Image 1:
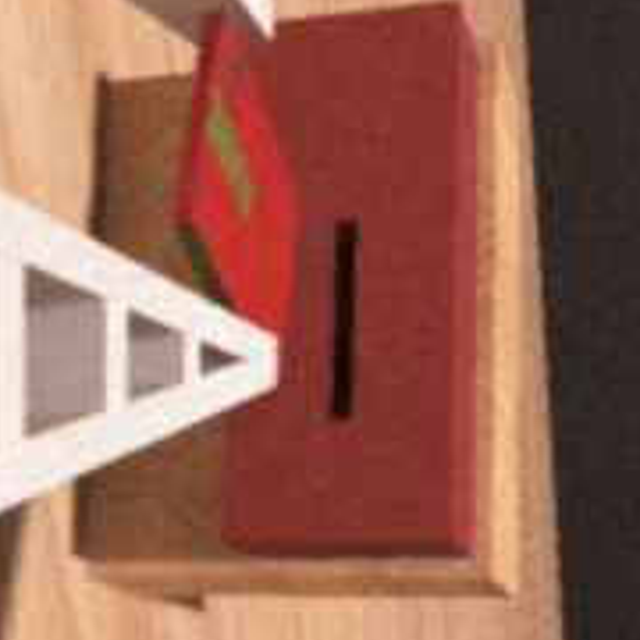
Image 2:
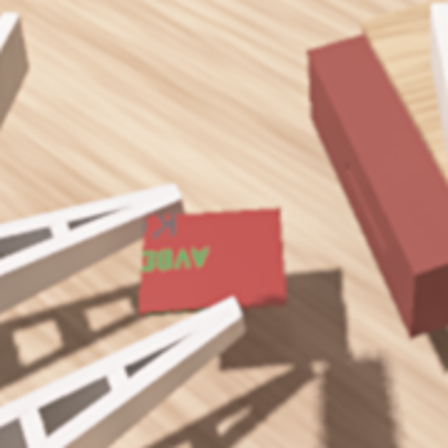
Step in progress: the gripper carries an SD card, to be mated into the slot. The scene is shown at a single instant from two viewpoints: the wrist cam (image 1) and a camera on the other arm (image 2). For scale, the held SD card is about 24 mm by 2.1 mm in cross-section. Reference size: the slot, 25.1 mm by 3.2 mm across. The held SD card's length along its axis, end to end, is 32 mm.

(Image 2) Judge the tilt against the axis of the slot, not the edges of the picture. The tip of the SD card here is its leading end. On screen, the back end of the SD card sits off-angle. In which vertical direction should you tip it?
Down
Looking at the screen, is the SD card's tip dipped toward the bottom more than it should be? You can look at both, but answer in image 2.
Yes
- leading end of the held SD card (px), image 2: (283, 254)
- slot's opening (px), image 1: (341, 319)
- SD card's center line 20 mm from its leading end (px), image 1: (232, 189)
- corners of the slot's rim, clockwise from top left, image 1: (331, 221), (357, 219), (352, 420), (326, 420)
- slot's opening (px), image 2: (365, 206)
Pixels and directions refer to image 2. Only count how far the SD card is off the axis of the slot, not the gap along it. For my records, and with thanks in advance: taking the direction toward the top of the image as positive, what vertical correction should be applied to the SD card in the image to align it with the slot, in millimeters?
+4 mm
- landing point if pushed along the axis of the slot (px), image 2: (371, 224)
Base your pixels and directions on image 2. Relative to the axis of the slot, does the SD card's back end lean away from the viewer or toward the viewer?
away
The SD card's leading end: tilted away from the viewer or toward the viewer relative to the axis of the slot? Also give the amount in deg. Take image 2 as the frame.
toward, 6°
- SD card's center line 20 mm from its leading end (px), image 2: (195, 261)
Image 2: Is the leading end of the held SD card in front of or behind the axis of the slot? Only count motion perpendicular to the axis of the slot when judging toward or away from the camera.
in front
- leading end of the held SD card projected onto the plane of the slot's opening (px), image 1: (329, 354)
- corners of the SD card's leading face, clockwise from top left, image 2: (280, 206), (287, 301), (287, 306), (280, 212)
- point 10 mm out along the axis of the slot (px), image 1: (320, 294)
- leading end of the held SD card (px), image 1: (279, 301)
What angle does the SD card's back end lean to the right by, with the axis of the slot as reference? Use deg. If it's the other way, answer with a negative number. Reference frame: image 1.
3
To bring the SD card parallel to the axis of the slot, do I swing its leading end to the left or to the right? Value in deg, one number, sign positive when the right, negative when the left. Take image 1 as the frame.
3
